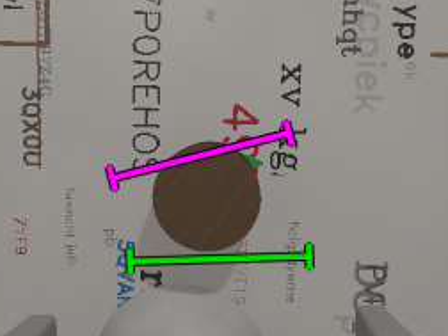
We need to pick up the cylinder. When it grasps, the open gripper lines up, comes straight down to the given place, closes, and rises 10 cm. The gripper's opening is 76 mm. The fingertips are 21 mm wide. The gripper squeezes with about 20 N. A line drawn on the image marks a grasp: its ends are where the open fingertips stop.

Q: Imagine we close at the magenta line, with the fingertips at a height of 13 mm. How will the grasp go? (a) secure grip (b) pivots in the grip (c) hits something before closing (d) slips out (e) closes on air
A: a
